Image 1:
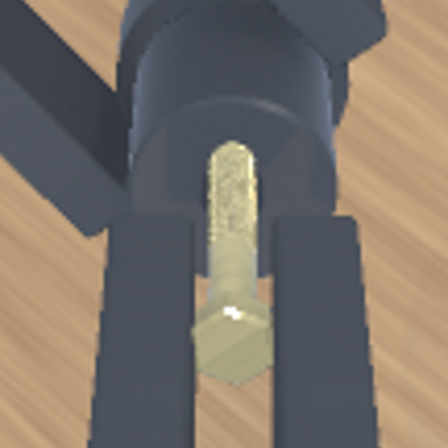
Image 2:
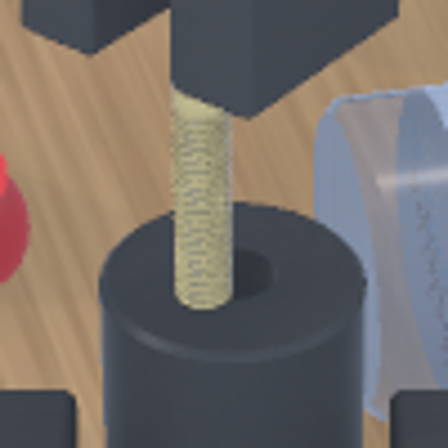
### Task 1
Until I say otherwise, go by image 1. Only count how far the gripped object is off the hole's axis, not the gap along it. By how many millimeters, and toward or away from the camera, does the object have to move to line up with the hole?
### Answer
2.4 mm away from the camera.
